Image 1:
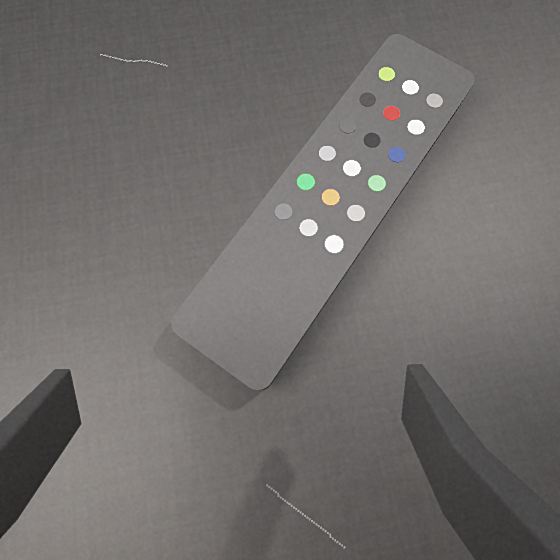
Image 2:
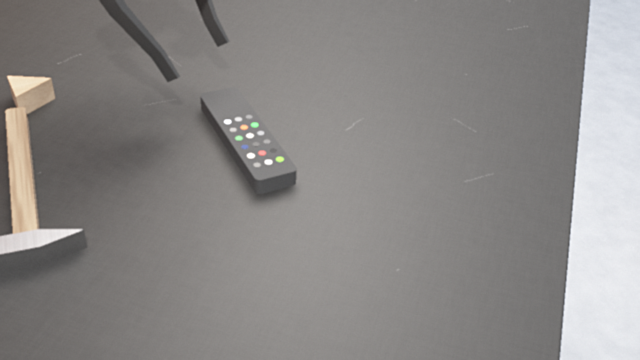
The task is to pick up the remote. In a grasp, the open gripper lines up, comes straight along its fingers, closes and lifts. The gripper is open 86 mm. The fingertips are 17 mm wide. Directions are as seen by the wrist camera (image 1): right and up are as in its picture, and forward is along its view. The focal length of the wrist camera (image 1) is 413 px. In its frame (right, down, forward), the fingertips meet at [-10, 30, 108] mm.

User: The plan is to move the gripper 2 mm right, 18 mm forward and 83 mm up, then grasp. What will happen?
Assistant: The fingers miss it, and close on air.

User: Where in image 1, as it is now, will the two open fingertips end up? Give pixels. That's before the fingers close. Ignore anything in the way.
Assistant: [110, 110] and [391, 107]

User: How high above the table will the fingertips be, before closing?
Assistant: 61 mm

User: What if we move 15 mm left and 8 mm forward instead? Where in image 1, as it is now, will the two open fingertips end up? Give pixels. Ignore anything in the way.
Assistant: [36, 389] and [342, 385]

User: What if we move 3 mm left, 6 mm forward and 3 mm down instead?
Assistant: [74, 402] and [386, 398]

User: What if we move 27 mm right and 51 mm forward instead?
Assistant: [210, 359] and [433, 357]
